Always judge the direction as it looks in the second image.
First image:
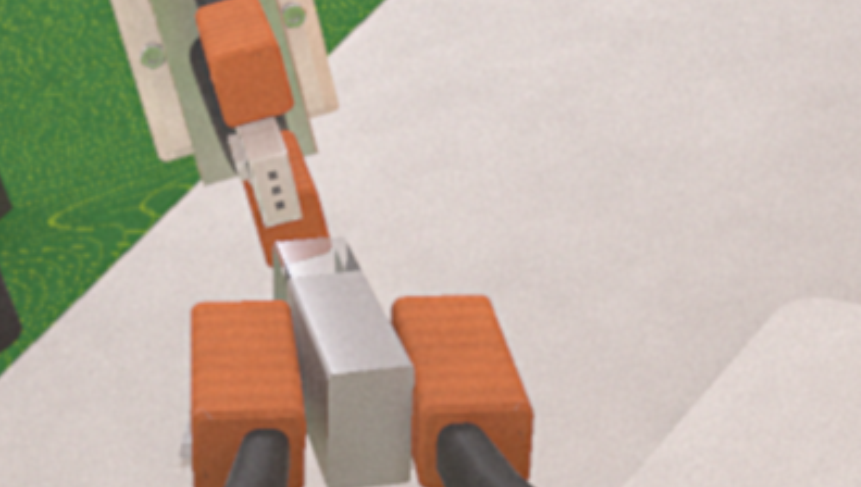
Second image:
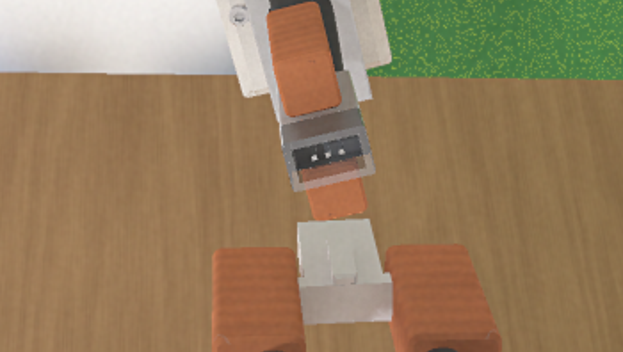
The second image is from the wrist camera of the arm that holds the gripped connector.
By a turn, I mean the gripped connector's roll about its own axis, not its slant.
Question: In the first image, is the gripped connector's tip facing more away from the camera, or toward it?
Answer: Toward
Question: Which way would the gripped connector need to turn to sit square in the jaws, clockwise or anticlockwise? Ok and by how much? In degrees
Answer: 2.0° clockwise
